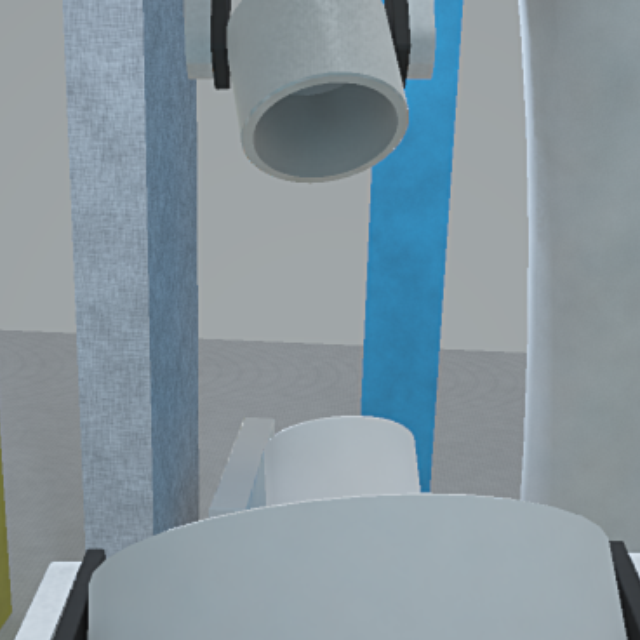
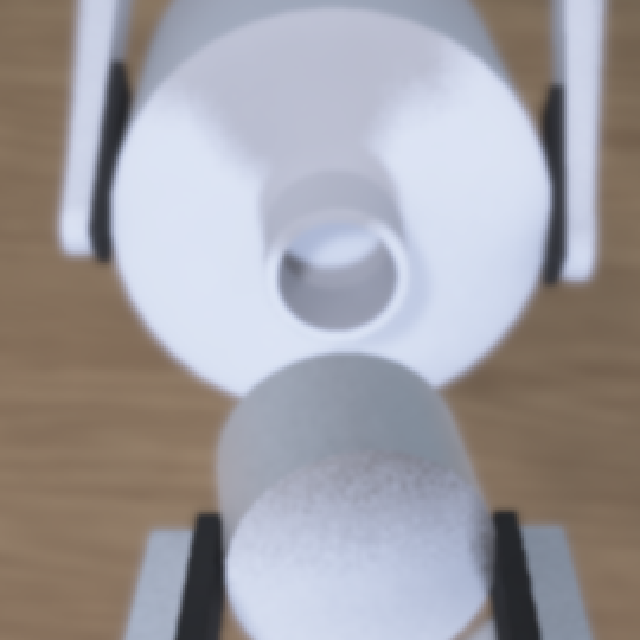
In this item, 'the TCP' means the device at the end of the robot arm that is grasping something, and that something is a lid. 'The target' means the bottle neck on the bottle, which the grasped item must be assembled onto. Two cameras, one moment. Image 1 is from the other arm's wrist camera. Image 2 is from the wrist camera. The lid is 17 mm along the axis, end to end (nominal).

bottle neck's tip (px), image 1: (338, 444)
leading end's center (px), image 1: (325, 133)
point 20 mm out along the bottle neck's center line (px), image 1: (326, 300)
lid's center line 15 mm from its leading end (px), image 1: (309, 47)
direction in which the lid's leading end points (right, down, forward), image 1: [0.16, 0.91, -0.38]
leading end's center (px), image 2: (338, 457)
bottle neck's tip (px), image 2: (337, 278)
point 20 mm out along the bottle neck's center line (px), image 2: (344, 355)
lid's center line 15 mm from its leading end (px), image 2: (359, 550)
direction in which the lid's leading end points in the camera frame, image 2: [-0.13, -0.45, 0.88]
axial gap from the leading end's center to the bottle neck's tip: 45 mm
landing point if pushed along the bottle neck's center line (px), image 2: (323, 261)
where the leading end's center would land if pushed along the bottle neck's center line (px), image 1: (353, 436)
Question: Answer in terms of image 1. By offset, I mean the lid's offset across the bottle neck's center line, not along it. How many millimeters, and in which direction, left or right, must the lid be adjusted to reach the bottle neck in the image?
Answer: 2 mm, left
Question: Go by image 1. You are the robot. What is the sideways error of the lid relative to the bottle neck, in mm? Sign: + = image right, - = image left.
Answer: +2 mm
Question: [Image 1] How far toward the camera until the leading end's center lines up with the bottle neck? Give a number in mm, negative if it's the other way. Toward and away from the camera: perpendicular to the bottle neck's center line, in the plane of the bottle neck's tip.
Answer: -2
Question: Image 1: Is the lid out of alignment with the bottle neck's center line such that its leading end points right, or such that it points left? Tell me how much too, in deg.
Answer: right, 5°
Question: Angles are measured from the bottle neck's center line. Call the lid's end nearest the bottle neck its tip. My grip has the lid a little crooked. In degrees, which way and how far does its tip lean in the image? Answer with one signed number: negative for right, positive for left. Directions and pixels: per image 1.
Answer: -5°
